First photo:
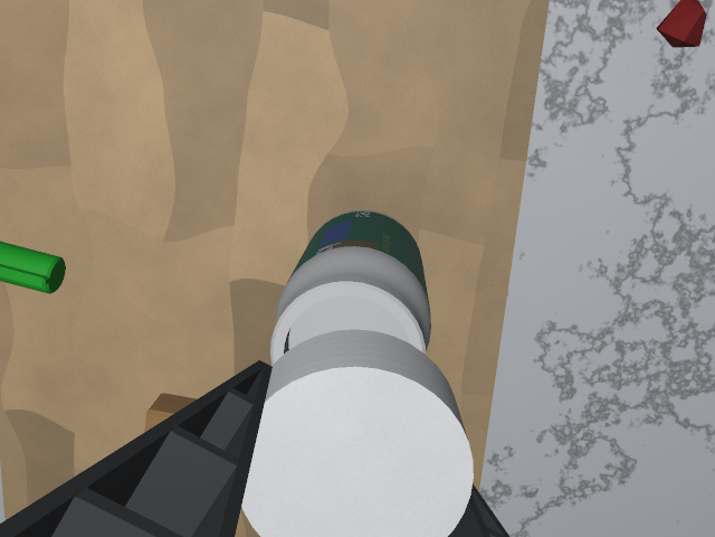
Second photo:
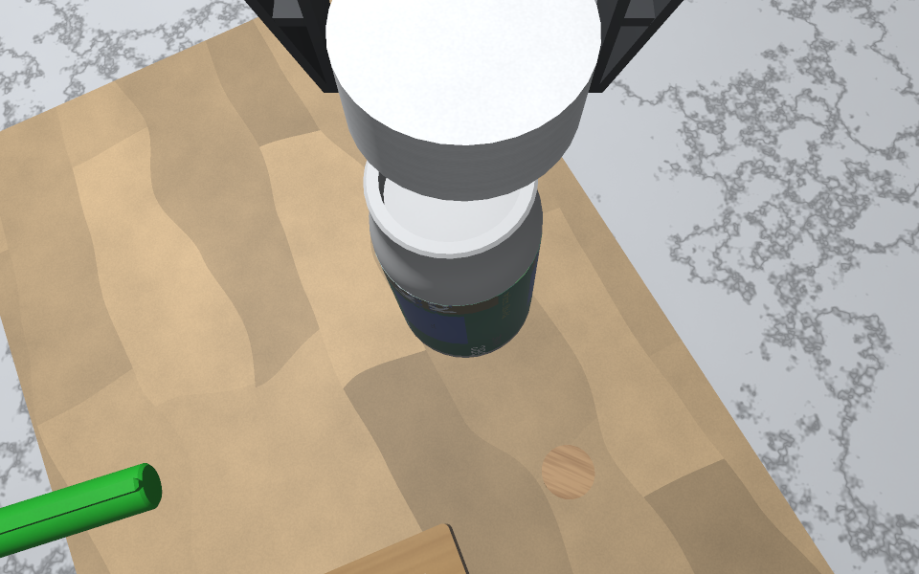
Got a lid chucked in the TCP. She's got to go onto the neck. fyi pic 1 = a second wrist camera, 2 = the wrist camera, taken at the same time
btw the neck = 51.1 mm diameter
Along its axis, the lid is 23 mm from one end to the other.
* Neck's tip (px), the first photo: x=347, y=357
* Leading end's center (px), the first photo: x=354, y=426
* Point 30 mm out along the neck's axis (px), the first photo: x=340, y=399
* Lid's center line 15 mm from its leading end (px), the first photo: x=354, y=457
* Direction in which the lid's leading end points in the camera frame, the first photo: [0.00, -0.27, 0.96]
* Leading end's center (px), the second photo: x=462, y=95
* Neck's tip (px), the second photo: x=449, y=175
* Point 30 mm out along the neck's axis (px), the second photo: x=442, y=117
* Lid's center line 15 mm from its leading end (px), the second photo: x=463, y=53
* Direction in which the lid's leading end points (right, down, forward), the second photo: [0.00, 0.35, 0.94]
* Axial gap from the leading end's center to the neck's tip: 39.6 mm
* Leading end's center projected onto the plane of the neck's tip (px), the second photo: x=469, y=175
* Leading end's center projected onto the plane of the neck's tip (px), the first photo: x=361, y=366
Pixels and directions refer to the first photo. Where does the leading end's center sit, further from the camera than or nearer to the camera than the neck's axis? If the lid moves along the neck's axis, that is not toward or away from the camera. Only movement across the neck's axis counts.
Further
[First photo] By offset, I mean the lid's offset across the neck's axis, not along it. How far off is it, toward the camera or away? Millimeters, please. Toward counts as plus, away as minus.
-2.4 mm
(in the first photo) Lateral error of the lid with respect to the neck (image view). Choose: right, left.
Right
